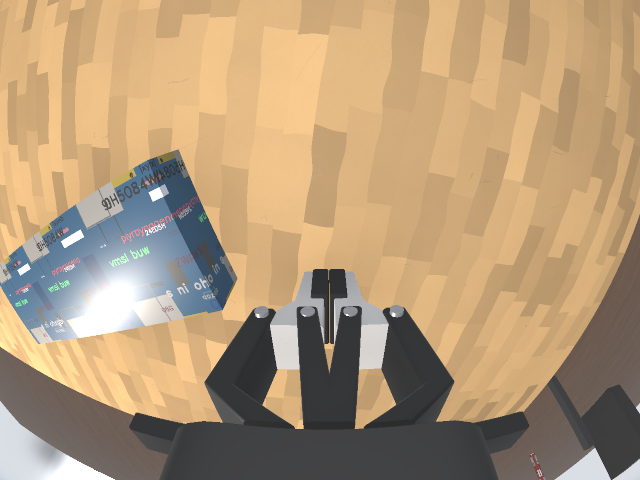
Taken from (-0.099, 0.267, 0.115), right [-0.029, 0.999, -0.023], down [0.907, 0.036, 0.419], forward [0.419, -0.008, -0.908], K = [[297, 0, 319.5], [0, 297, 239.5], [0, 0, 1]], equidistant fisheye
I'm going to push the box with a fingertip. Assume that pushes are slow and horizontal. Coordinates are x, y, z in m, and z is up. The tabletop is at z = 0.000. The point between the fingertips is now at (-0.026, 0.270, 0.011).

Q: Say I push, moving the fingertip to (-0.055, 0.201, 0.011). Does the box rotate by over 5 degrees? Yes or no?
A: Yes
